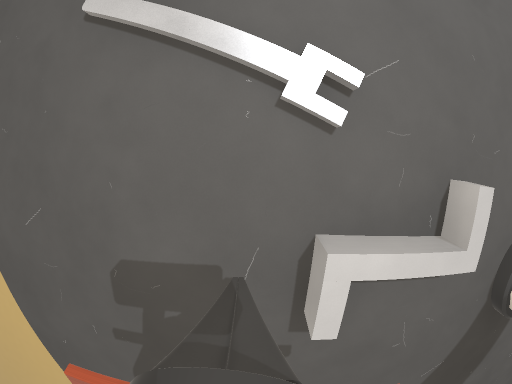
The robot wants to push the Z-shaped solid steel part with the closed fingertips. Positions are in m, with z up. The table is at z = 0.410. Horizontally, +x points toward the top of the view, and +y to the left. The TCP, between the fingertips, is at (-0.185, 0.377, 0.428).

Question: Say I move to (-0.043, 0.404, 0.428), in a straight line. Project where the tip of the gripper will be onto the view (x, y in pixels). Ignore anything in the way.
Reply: (186, 25)

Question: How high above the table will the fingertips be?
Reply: 0.018 m

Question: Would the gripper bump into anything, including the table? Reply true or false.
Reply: false

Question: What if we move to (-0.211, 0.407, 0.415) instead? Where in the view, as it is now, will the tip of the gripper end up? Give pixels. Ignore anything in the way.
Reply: (195, 307)
